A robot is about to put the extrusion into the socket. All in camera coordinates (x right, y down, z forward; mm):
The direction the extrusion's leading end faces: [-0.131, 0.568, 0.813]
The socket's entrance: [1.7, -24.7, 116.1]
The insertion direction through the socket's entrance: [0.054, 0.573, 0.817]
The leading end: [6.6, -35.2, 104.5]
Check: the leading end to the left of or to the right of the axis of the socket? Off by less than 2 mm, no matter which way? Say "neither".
Right

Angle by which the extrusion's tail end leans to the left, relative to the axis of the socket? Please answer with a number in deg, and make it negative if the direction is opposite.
-11

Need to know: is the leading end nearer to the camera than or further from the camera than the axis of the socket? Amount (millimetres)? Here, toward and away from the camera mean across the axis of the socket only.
Further, 1.9 mm
